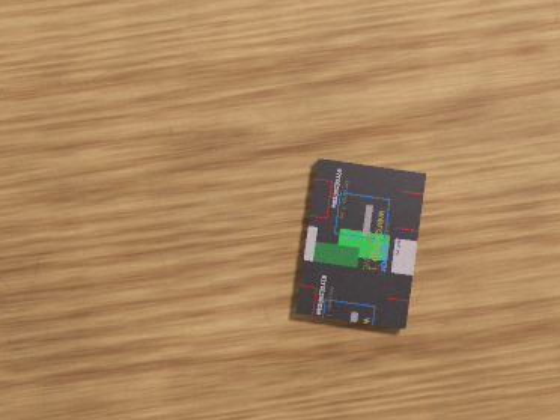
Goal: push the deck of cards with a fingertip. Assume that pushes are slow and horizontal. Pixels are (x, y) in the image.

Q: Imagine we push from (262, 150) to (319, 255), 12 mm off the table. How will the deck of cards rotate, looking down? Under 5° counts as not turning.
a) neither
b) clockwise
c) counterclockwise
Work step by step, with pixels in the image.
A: In the image, it goes mostly down.
The center of mass is at (361, 241).
The push's line passes left of the center of mass.
Pushing down, left of the center of mass, turns it counterclockwise.
Answer: c
